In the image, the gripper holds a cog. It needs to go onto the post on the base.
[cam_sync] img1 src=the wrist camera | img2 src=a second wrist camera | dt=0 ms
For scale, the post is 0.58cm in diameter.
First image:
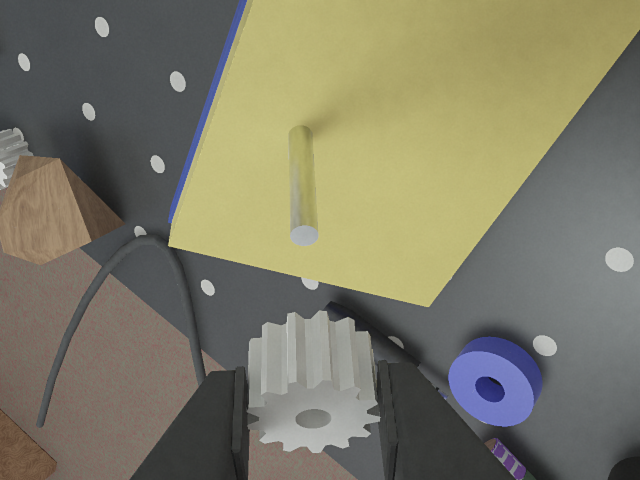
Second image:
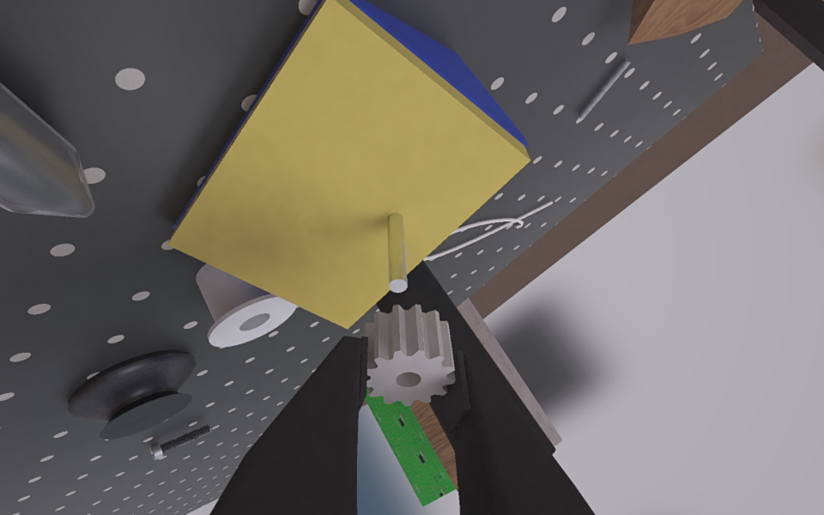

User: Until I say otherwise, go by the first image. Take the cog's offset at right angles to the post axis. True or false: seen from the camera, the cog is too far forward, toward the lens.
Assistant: False
